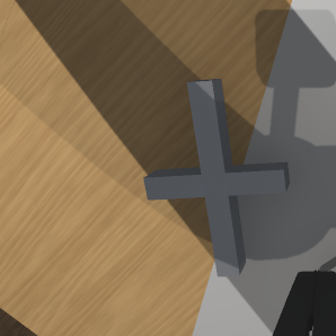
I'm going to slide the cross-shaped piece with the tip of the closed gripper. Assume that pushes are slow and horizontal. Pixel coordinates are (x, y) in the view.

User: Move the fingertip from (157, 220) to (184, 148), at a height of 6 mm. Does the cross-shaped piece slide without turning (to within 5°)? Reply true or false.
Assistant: false

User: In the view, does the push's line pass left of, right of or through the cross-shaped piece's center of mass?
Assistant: Left of it

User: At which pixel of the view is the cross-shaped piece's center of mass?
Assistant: (219, 180)

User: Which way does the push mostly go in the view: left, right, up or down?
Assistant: up
